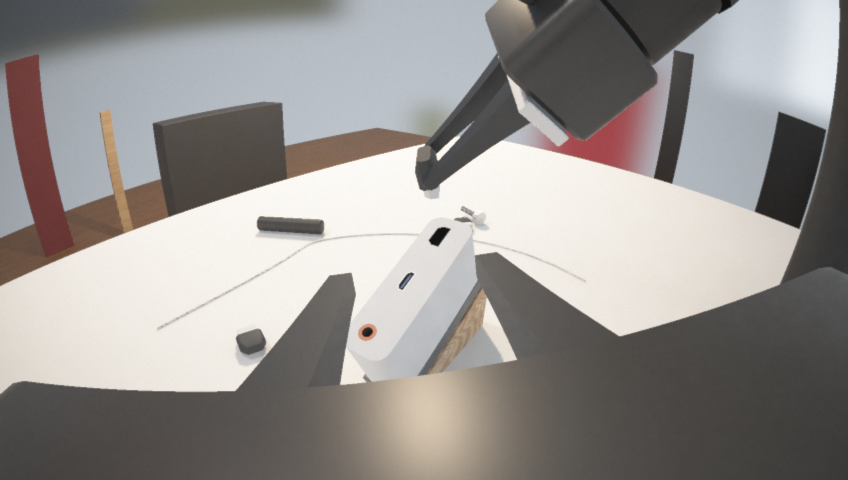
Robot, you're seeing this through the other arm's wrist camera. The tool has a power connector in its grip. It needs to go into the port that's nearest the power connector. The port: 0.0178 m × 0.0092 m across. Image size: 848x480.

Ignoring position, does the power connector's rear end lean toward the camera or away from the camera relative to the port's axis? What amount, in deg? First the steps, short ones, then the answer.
Leading end at [432, 190]
20 mm back along its center line: [425, 162]
If it were straight, that would be at [426, 162]
The difference has a component of 0.6 px away from the camera
At about 1.0 px/mm, that's 0.6 / 1.0 = 0.6 mm
Its rear end leans asin(0.6 / 20) = 2° that way, so its leading end points toward the camera
So: away, 2°
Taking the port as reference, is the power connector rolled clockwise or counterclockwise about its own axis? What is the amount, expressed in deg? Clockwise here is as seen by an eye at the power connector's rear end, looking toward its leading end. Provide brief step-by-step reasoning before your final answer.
Across its leading end, its midline runs from [425, 191] to [439, 189]
Matched to the port, that would run from [426, 188] to [438, 191]
So it's rolled about 29° counterclockwise
So: counterclockwise, 29°
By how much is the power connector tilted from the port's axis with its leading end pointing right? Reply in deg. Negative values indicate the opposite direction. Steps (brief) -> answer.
Leading end at [432, 190]
20 mm back along its center line: [425, 162]
If it were straight, that would be at [426, 162]
The difference has a component of 0.7 px left
At about 1.79 px/mm, that's 0.7 / 1.79 = 0.4 mm
Its rear end leans asin(0.4 / 20) = 1° that way, so its leading end points right
So: 1
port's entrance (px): [438, 235]
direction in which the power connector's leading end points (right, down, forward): [0.22, 0.69, 0.69]
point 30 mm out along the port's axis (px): [431, 202]
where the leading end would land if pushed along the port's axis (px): [442, 237]
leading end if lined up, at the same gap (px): [428, 188]
